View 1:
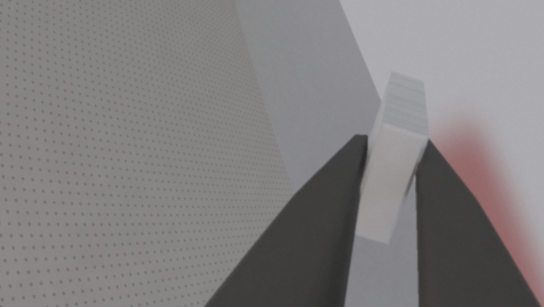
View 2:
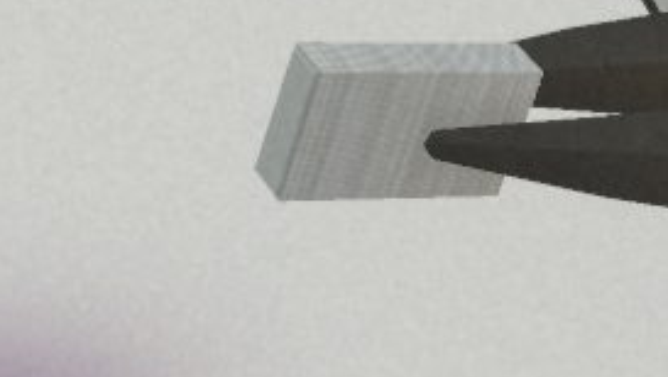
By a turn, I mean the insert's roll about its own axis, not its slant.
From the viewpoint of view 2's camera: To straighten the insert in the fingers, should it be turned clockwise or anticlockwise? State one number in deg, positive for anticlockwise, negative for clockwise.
-16

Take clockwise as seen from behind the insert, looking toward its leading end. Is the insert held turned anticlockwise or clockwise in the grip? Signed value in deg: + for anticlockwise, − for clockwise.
-16

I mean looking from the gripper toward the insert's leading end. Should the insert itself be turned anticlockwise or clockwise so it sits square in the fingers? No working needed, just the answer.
anticlockwise
